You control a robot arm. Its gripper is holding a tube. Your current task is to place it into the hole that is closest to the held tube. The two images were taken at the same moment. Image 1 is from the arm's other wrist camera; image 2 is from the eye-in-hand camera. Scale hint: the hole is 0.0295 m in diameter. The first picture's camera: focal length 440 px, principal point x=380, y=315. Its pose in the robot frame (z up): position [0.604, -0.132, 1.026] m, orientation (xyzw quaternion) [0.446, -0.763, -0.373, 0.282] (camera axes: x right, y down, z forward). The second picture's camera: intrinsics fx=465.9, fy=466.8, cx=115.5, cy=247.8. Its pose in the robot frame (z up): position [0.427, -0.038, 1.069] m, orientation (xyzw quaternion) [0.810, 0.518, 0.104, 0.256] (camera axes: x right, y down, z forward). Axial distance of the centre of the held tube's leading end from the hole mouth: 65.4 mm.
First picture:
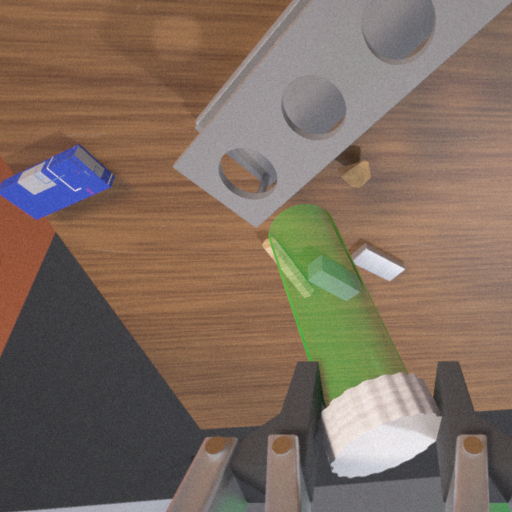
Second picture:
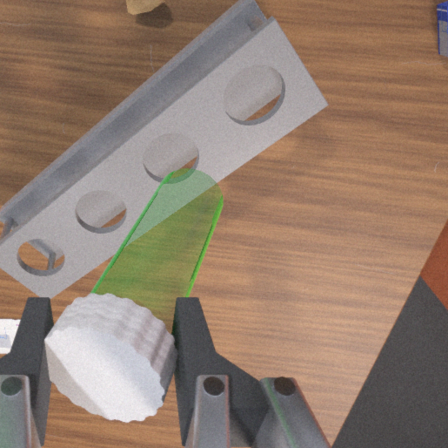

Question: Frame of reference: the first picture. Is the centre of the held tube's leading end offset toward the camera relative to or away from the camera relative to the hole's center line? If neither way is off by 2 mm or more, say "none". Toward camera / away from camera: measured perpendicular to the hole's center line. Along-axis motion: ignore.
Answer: away

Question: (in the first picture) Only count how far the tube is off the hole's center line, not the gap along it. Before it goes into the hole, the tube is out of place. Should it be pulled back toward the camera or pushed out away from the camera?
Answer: Pulled back

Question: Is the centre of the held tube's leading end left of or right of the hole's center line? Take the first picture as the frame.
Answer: right

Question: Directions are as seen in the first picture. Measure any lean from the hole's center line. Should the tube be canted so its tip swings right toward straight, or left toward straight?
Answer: Right

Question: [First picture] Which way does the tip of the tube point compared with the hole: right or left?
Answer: Left
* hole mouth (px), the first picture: x=313, y=109
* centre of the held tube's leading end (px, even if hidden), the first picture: x=301, y=231
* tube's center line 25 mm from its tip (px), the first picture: x=319, y=274
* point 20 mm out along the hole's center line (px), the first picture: x=309, y=131
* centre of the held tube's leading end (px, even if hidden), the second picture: x=190, y=197
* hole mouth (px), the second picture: x=171, y=159
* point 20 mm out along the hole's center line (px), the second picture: x=174, y=178
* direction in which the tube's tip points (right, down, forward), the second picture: [0.36, -0.55, 0.76]
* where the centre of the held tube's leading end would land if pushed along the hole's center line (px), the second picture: x=173, y=128
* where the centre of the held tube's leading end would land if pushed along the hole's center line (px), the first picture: x=317, y=144

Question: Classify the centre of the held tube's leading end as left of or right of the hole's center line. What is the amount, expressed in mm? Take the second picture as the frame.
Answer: 5 mm right

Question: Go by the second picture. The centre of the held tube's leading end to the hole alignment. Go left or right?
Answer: left

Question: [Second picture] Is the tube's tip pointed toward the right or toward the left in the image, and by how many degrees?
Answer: Toward the right, 20°

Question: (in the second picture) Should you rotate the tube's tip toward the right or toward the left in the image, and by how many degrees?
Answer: Toward the left, 20°
